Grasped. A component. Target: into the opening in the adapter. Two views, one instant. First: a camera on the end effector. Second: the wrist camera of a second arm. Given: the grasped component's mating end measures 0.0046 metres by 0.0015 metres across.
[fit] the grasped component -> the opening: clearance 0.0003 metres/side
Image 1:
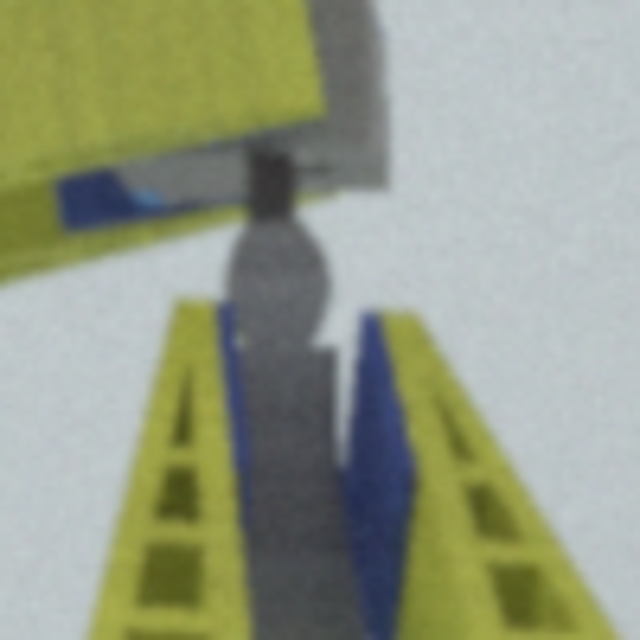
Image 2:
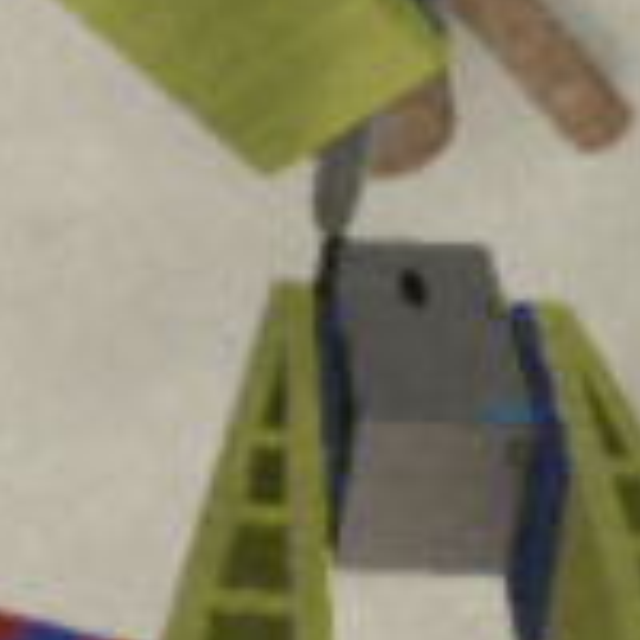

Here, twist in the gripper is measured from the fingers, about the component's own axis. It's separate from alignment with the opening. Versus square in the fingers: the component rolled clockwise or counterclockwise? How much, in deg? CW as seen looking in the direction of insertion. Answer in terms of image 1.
Unclear from this view: probably between 5° clockwise and 26° counterclockwise. A closer look or another angle would help.

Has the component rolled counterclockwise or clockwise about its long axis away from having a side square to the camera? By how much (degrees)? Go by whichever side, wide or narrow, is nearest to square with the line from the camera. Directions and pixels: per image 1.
Unclear from this view: probably between 45° clockwise and 14° counterclockwise. I'd look again from closer, or from another side.

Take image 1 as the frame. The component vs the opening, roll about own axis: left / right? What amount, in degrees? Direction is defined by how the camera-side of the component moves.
Can't tell exactly from this view: probably between 2° right and 33° right. A closer look or another angle would help.

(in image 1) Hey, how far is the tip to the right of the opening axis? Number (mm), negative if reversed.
-3.3

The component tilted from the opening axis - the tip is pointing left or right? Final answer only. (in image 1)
left

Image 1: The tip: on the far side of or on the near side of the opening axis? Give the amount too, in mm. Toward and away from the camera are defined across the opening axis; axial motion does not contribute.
7.5 mm to the near side

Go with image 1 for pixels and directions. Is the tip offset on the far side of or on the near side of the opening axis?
near side
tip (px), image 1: (269, 153)
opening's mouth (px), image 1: (305, 169)
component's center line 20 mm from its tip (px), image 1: (280, 368)
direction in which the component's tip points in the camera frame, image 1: [-0.02, -0.94, 0.35]
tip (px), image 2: (324, 287)
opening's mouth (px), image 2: (412, 287)
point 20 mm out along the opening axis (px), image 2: (445, 87)
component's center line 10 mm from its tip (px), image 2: (342, 186)
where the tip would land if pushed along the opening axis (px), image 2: (323, 297)
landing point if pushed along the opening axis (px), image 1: (269, 142)

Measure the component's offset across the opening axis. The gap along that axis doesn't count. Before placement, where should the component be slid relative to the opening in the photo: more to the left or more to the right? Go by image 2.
It should be slid more to the right.

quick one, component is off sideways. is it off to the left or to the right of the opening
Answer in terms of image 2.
to the left
